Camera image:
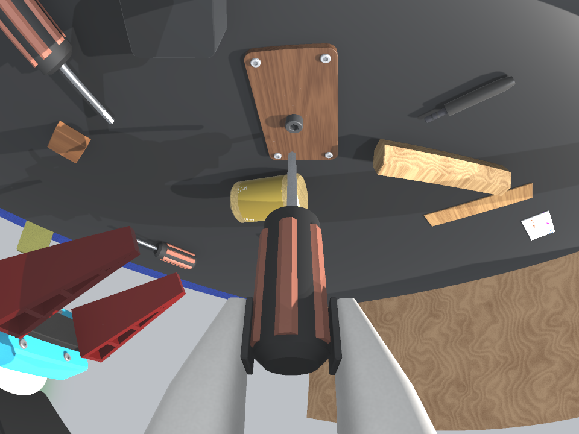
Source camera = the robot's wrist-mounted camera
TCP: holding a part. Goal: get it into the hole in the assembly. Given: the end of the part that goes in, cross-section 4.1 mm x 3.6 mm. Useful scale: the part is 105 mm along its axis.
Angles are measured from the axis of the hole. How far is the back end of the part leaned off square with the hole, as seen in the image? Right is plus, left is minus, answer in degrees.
2°
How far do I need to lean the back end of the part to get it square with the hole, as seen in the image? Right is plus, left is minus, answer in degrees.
-2°
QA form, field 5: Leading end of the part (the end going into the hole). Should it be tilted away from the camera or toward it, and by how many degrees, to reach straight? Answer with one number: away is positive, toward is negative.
-20°
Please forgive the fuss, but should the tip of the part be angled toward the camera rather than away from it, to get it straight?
Yes
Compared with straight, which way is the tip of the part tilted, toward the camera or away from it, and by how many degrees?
Away from the camera, 20°
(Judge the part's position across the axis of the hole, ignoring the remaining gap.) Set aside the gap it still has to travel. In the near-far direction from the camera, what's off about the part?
It's too far from the camera.
